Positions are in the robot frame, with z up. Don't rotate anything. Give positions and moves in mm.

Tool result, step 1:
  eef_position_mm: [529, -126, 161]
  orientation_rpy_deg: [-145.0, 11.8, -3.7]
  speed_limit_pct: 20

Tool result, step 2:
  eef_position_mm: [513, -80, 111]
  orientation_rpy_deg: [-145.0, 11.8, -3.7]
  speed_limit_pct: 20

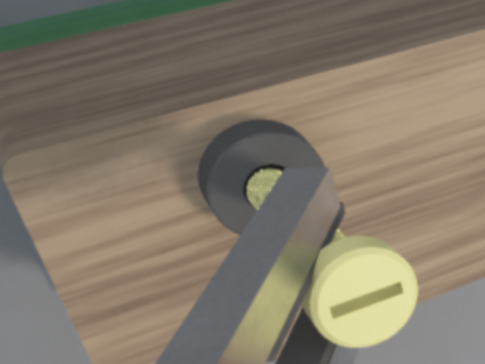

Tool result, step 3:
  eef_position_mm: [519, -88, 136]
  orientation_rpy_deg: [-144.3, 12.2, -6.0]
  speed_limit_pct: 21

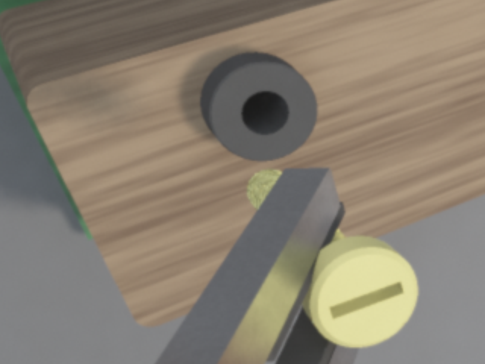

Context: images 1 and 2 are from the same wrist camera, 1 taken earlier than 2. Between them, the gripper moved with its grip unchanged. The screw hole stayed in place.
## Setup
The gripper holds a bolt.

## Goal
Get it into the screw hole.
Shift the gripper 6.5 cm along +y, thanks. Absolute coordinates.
[519, -23, 136]
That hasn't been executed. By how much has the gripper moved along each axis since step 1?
[-10, 38, -25]
